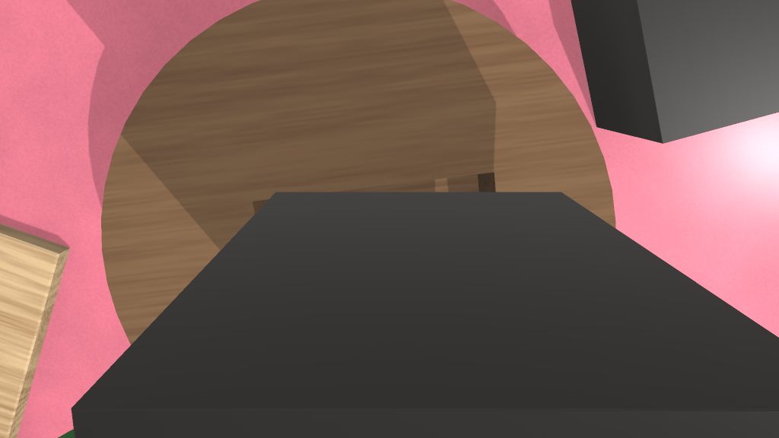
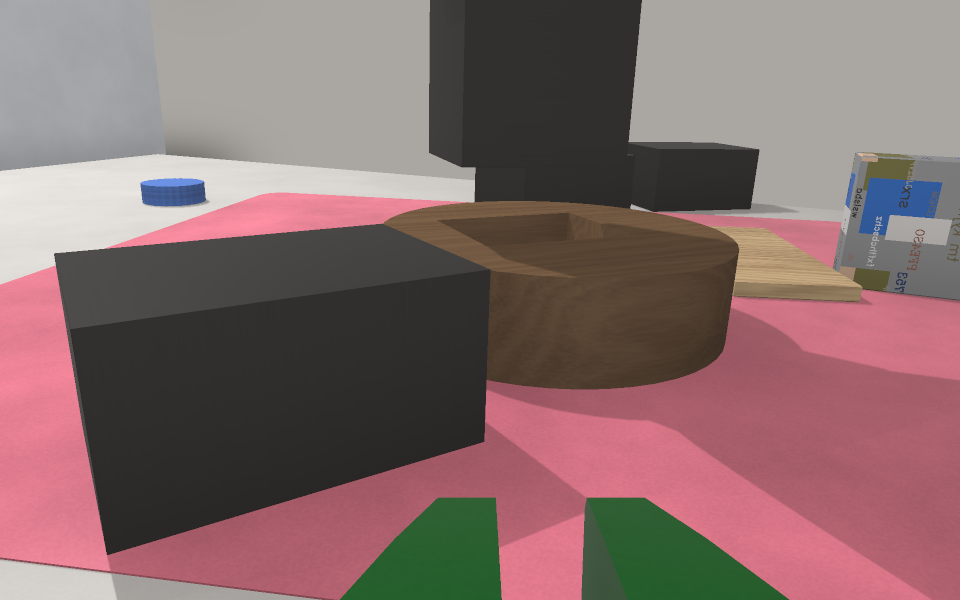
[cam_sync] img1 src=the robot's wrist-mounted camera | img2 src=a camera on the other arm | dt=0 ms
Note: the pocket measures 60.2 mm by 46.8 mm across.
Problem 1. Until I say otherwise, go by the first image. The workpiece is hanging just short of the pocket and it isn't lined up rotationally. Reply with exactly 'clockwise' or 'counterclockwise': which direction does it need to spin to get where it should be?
counterclockwise
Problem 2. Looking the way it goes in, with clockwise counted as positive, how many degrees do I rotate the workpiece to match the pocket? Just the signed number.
-7.0
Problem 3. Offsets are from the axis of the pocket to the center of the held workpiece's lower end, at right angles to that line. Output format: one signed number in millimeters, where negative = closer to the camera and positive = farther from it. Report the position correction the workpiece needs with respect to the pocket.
4
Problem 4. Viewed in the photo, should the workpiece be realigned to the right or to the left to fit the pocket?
Left
